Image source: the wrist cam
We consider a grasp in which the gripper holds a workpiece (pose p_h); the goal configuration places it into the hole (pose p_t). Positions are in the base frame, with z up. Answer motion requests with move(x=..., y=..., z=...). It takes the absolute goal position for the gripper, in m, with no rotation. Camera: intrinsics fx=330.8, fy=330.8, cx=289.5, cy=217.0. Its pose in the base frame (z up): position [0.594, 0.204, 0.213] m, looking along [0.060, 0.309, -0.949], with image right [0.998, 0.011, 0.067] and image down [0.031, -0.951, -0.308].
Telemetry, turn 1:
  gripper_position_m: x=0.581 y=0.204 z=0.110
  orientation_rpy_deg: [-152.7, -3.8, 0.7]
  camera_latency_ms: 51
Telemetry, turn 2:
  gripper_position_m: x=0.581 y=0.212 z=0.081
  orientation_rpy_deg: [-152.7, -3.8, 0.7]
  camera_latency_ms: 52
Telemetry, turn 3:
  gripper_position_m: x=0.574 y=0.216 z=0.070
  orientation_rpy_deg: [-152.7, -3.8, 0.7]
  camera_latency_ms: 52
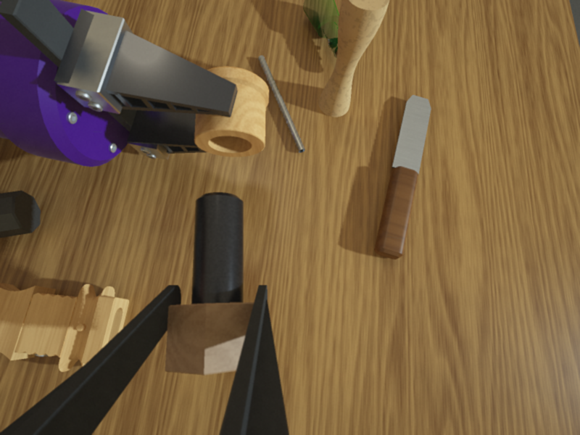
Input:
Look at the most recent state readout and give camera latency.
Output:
52 ms
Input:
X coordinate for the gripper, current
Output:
0.574
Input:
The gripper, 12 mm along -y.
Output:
move(x=0.574, y=0.204, z=0.070)
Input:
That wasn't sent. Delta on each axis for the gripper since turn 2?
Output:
x=-0.007 y=0.004 z=-0.011
